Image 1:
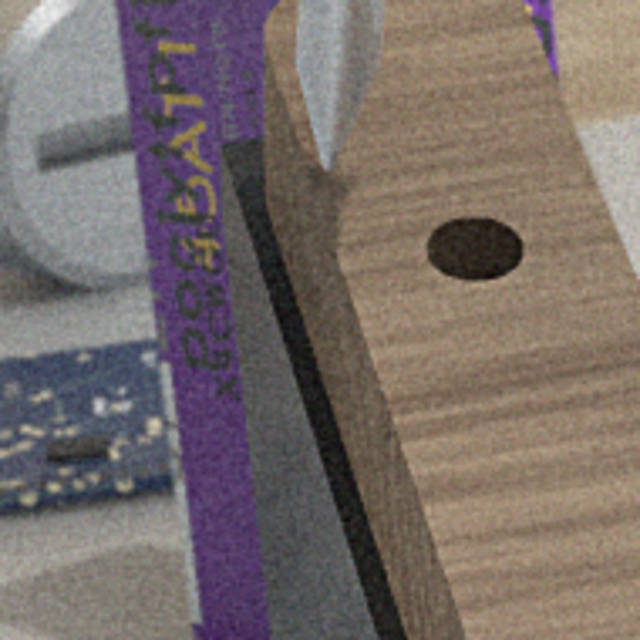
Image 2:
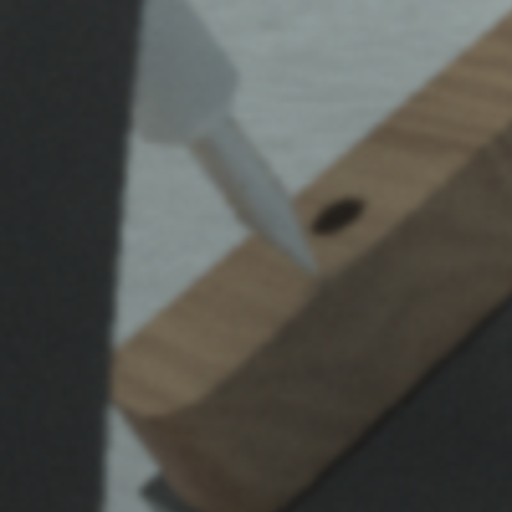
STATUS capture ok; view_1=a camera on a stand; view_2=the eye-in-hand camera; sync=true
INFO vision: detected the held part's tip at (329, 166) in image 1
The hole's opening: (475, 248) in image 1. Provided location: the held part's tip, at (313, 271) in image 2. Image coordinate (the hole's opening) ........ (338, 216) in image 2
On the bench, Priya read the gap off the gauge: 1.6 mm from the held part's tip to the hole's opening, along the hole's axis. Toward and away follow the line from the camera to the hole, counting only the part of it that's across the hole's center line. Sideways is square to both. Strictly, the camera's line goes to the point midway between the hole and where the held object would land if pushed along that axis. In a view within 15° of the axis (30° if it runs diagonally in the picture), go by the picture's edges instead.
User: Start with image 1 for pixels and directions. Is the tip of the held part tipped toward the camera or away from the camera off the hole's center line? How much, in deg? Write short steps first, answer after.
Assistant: If it were straight, the held part would be seen about 50° from end-on
It's seen about 54° from end-on
Its back end leans 54 - 50 = 4° away from the camera, so its tip points toward the camera
Answer: toward, 4°
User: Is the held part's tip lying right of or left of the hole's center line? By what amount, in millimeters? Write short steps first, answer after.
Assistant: Tip at (329, 166), hole at (475, 248)
Gap along the axis ≈ 1.6 mm
Pushed straight in, it lands at (328, 184)
Its miss has a component of 148.0 px left
Scale that way ≈ 15.42 px/mm
Offset = 148.0 / 15.42 = 9.6 mm
Answer: left, 9.6 mm
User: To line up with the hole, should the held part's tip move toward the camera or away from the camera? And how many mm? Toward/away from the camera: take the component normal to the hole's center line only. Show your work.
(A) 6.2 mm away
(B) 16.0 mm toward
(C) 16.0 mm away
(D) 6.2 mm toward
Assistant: Image 1: tip at (329, 166), hole at (475, 248)
Image 2: tip at (313, 271), hole at (338, 216)
Let g be the gap along the axis, d the offset away from image 1's camera, and s the offset to the right in image 1
s ≈ -9.6 mm
In image 1 it looks 5.1 mm out along the axis: 0.75 g + 0.66 d + 0.02 s = 5.1
In image 2 it looks -4.9 mm across the axis (right is positive): -0.99 d - 0.13 s = -4.9
Solving: g = 1.6 mm, d = 6.2 mm
Answer: D
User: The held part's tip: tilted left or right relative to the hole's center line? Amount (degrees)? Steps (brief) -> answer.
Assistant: Tip at (329, 166)
10 mm back along its center line: (339, 37)
If it were straight, that would be at (330, 44)
The difference has a component of 9.3 px right
At about 15.76 px/mm, that's 9.3 / 15.76 = 0.6 mm
Its back end leans asin(0.6 / 10) = 3° that way, so its tip points left
Answer: left, 3°
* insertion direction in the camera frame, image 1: [0.06, 0.65, 0.76]
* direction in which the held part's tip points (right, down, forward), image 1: [-0.01, 0.70, 0.71]
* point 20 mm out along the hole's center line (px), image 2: (240, 53)
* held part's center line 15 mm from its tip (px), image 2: (222, 150)
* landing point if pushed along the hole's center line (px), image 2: (321, 284)
